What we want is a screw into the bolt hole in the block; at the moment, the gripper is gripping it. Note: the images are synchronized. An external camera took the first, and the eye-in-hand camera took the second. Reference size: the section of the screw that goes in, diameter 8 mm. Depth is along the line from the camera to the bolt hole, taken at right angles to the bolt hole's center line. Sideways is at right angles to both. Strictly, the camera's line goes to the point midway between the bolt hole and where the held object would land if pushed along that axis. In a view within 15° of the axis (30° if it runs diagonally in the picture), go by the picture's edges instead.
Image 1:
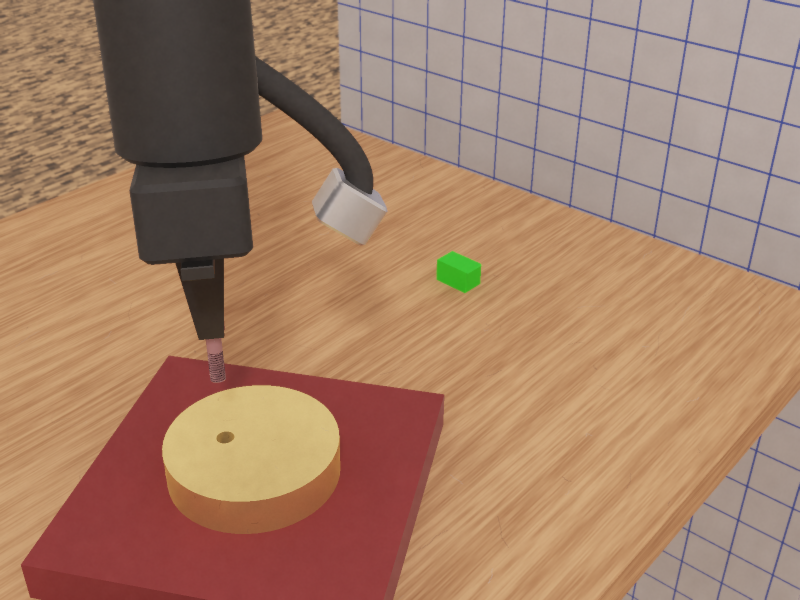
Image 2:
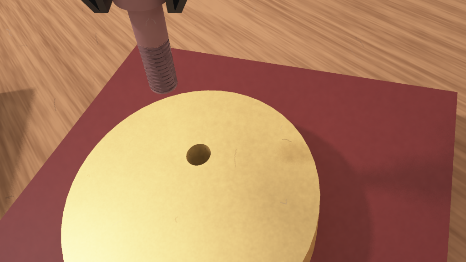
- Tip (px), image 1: [218, 379]
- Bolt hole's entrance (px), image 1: [225, 437]
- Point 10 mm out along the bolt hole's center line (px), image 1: [223, 422]
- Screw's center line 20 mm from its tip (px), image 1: [214, 343]
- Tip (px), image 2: [163, 84]
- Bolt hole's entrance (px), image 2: [198, 154]
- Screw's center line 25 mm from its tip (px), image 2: [144, 5]
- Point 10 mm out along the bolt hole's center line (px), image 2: [191, 139]
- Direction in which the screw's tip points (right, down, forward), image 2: [0.00, 0.58, 0.81]
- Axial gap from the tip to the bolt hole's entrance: 38.3 mm
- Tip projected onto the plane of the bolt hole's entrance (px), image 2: [198, 154]
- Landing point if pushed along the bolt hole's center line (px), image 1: [225, 437]

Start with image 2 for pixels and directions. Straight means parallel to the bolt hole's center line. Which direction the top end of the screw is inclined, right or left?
It is inclined to the right.

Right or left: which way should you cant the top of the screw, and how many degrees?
Left, 9.1 degrees
